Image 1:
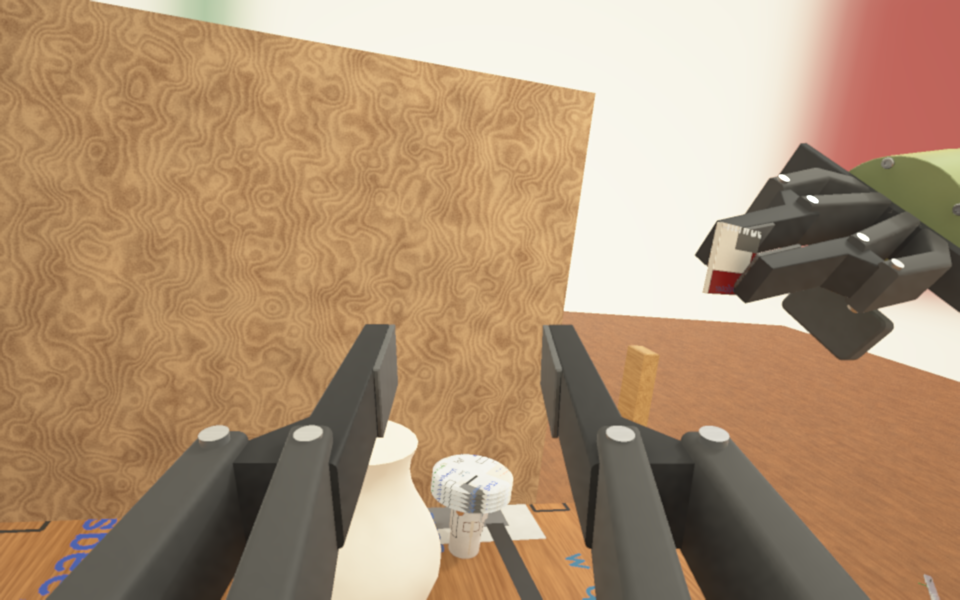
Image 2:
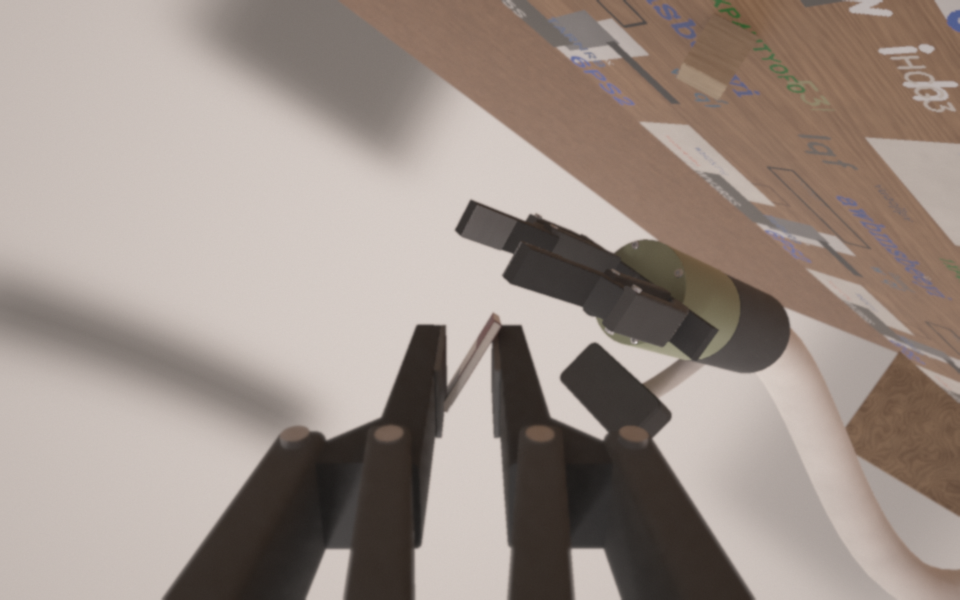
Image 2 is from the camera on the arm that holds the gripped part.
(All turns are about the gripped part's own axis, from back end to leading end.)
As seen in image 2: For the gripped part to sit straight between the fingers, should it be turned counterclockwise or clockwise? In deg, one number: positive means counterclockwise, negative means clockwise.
32
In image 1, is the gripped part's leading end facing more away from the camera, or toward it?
toward
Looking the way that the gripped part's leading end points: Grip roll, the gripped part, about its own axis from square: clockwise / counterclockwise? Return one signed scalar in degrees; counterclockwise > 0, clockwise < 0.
-32
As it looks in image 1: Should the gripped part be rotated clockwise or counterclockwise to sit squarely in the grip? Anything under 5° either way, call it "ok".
clockwise
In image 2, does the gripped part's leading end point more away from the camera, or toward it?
away
